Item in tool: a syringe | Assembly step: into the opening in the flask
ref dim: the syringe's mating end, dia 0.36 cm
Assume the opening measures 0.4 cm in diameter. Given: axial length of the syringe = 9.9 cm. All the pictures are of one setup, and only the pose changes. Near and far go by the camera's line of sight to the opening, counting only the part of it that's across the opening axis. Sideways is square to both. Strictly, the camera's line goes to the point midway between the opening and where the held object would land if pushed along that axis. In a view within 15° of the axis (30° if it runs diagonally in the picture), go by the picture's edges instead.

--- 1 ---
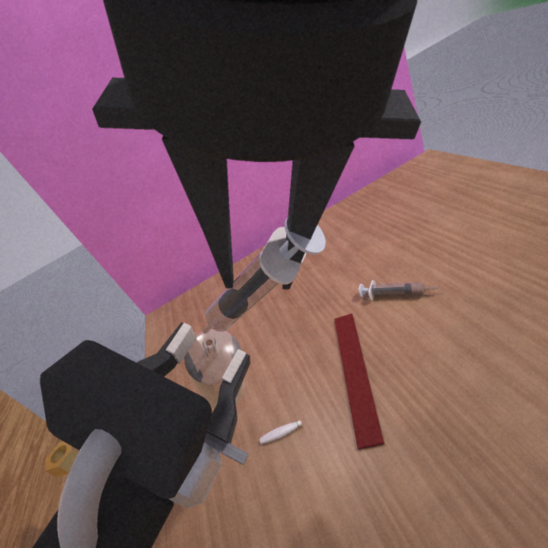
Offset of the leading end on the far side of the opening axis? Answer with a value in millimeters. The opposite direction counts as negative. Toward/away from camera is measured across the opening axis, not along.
2.4
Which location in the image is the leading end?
x=205, y=331
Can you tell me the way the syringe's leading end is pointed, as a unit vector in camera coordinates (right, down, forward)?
[-0.53, 0.50, 0.68]
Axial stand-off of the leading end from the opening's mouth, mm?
12.1 mm

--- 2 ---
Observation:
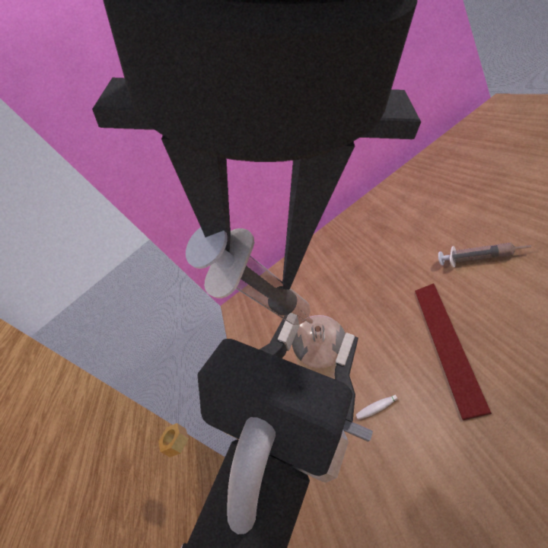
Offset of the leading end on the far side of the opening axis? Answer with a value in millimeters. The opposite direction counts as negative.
0.0
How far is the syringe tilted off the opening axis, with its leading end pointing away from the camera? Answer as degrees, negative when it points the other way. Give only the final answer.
1
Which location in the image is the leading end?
x=310, y=321
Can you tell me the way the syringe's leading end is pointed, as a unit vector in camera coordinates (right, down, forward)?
[0.48, 0.40, 0.78]
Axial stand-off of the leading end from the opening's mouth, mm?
14.3 mm

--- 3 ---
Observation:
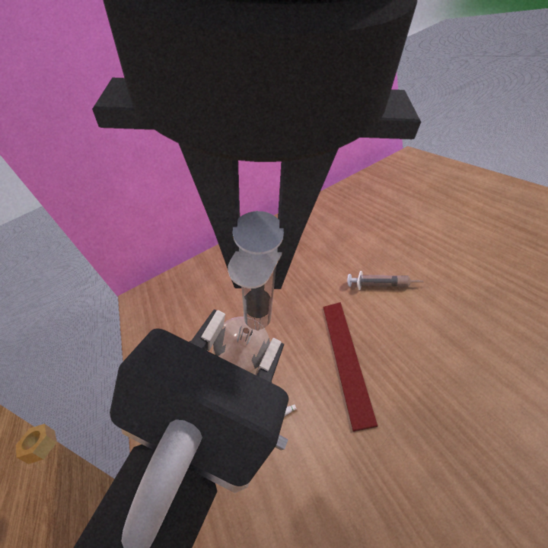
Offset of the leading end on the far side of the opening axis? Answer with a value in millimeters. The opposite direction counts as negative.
3.5
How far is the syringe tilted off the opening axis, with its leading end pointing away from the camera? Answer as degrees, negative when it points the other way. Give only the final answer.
2
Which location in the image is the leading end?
x=257, y=328
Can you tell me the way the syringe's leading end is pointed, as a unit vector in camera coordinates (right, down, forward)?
[-0.04, 0.49, 0.87]
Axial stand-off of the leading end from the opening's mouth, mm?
0.5 mm

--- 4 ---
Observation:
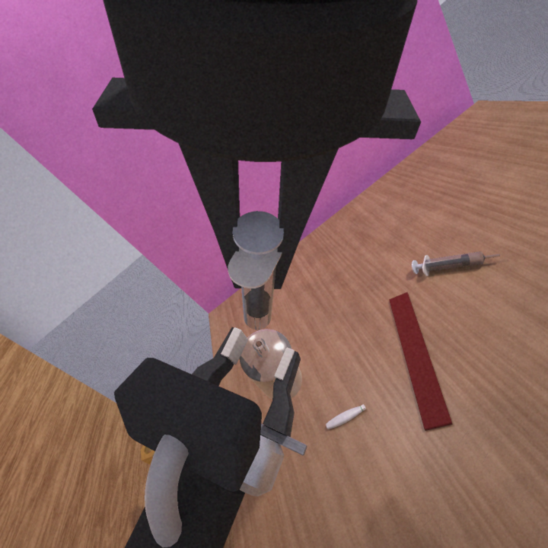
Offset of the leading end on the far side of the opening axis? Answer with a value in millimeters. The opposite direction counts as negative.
2.2
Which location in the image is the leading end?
x=257, y=328
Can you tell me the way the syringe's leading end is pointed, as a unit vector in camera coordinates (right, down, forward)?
[-0.04, 0.49, 0.87]
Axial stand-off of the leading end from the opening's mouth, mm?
16.9 mm
